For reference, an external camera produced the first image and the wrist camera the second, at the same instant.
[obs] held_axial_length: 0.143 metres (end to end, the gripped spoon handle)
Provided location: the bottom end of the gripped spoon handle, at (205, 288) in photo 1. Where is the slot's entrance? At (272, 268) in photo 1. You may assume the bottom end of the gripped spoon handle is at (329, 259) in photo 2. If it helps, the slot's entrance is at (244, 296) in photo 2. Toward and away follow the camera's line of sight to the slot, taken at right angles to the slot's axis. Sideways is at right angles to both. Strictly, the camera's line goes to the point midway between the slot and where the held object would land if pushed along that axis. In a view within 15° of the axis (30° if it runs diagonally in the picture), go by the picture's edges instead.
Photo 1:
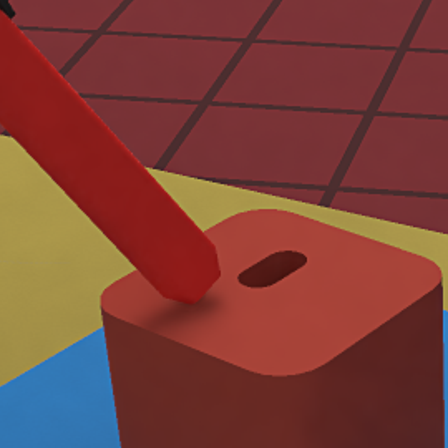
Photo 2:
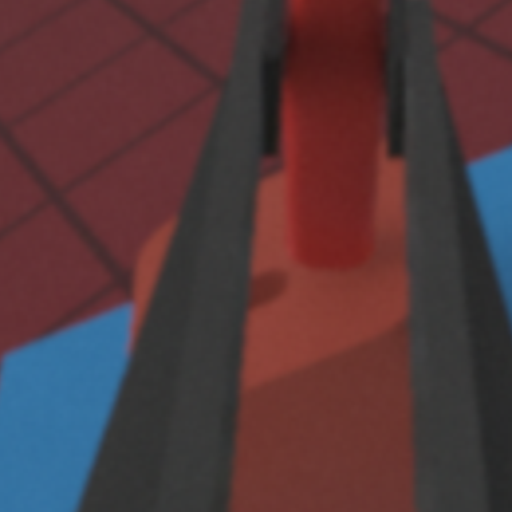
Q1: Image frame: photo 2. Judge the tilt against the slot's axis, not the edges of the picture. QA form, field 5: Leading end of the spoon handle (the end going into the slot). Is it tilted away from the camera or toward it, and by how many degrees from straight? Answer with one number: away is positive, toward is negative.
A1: 34°

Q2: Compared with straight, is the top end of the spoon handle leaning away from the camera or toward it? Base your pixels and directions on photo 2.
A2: Toward

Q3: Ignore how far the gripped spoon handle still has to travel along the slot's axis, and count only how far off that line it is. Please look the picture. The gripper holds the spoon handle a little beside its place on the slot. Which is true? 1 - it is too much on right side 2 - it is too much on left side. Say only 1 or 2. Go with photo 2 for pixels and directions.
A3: 1

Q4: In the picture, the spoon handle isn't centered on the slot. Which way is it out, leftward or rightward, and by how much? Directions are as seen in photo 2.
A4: Rightward, 13.1 mm

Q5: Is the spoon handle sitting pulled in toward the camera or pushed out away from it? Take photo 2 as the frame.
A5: Pulled in toward the camera, 6.0 mm.

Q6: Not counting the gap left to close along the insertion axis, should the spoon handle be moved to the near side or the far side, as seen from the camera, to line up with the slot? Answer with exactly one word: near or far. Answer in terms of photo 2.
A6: far

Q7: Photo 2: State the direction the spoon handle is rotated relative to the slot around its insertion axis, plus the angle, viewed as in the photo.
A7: clockwise, 10°

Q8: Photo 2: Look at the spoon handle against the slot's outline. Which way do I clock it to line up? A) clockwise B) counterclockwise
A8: B

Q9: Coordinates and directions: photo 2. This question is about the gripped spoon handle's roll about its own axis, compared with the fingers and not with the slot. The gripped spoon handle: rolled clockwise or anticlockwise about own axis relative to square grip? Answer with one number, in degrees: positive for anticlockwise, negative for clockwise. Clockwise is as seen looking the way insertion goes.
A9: 0
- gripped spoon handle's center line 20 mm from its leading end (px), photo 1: (123, 199)
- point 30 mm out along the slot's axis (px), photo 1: (259, 105)
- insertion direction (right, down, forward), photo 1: [0.01, 0.83, 0.56]
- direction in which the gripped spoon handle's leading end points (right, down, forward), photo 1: [0.59, 0.68, 0.44]
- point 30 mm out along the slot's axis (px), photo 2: (158, 132)
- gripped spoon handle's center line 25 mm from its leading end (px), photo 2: (332, 175)
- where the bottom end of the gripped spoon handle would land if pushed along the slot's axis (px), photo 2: (335, 269)
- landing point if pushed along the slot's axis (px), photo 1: (206, 299)
